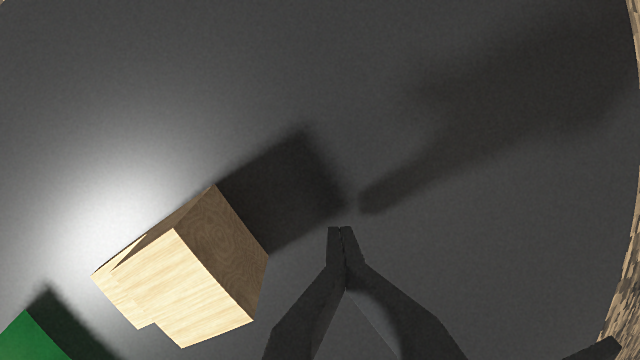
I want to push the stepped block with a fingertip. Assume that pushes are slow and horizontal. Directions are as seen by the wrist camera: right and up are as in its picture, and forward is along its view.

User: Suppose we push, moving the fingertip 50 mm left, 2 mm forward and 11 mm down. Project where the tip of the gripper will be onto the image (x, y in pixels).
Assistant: [227, 260]

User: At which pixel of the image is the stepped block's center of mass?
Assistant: [178, 271]

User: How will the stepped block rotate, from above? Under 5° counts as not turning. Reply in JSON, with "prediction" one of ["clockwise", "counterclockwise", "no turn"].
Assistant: {"prediction": "no turn"}

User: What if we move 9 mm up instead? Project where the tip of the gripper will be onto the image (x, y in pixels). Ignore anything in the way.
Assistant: [339, 219]
